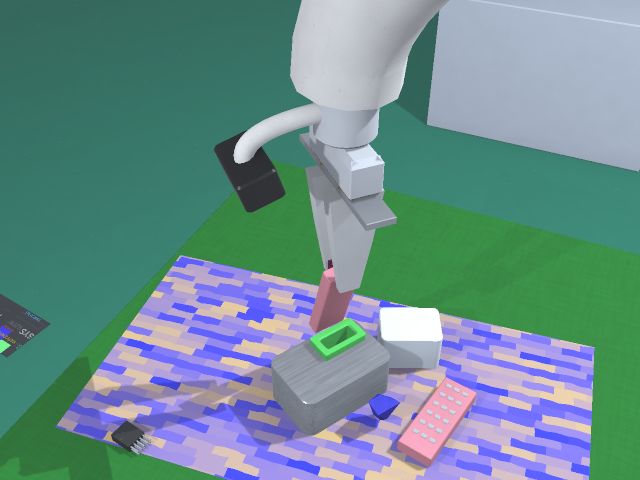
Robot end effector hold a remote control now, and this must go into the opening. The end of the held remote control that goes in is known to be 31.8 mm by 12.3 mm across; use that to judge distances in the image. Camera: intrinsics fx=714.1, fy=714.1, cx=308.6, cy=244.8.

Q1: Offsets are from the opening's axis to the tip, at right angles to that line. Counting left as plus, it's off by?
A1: 10.9 mm
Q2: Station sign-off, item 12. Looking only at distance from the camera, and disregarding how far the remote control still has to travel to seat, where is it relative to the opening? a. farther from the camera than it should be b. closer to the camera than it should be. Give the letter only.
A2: a
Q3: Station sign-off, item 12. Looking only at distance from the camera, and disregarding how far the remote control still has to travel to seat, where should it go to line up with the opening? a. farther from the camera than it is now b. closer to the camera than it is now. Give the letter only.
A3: b
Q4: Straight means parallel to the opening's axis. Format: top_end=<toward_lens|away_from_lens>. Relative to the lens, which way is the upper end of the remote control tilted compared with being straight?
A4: top_end=toward_lens
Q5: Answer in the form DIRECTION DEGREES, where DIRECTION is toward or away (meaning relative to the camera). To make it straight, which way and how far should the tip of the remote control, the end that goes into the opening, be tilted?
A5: toward 14
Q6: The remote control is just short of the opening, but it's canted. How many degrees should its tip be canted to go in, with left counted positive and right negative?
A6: -9°
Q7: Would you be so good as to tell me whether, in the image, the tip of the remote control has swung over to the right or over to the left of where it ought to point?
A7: It has swung 9° over to the left.
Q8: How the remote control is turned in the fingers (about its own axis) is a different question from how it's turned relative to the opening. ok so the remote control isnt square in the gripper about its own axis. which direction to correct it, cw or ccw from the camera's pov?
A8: cw
